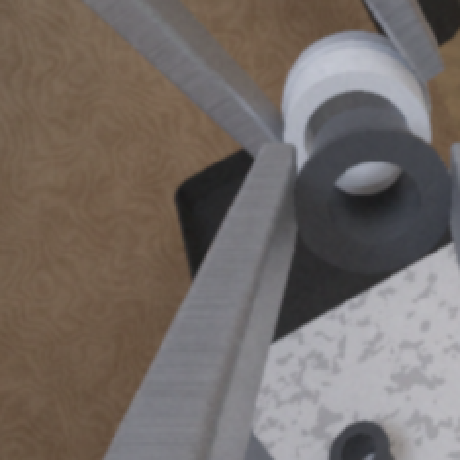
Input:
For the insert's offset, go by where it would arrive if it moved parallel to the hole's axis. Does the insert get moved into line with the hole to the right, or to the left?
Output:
left

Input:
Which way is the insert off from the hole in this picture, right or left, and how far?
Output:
Right, 1.4 mm

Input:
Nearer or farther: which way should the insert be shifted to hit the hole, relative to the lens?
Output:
Nearer

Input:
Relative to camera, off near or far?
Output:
Far

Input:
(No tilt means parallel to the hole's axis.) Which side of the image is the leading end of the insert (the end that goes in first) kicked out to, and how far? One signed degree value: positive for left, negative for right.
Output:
3.9°
